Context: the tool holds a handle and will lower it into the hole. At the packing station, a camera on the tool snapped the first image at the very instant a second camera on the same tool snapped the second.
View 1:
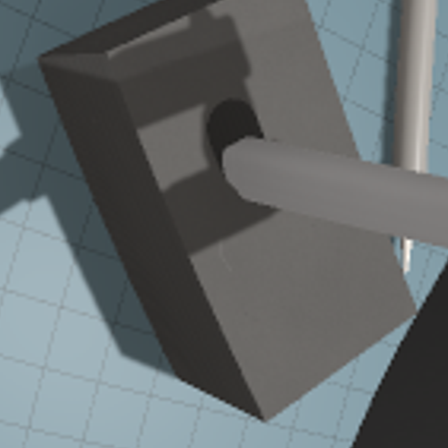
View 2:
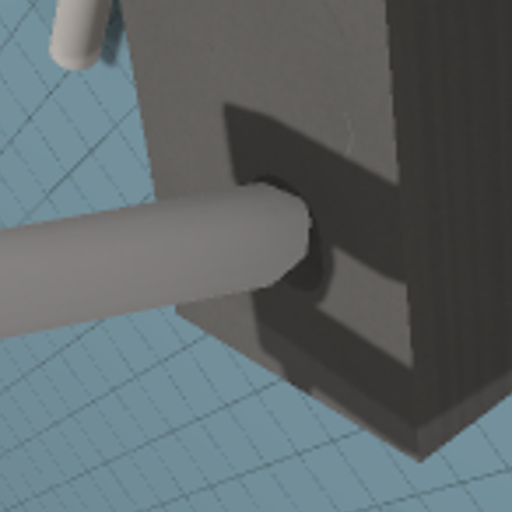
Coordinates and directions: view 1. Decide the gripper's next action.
Swing the handle's tail end 4 degrees toward the top of the picture and 20 degrees to the near side, pivoting on its leading end. Move the handle 4.2 mm toward the top of the picture and 1.2 mm to the far side. Then push it straight in.
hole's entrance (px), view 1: (237, 140)
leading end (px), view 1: (231, 164)
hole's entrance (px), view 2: (286, 233)
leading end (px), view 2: (298, 228)
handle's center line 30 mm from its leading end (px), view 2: (32, 278)
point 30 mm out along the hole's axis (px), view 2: (71, 376)
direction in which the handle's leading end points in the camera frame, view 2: [0.95, -0.17, 0.27]
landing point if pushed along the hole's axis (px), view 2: (305, 223)
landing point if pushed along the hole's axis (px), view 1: (228, 164)
